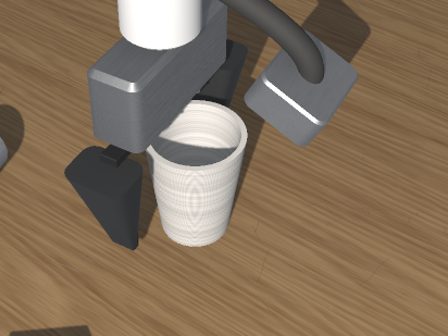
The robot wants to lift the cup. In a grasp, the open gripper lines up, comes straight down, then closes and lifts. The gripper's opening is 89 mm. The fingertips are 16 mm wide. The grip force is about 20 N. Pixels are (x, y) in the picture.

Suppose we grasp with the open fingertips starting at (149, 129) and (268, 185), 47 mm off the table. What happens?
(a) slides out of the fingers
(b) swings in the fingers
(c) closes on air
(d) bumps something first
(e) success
e
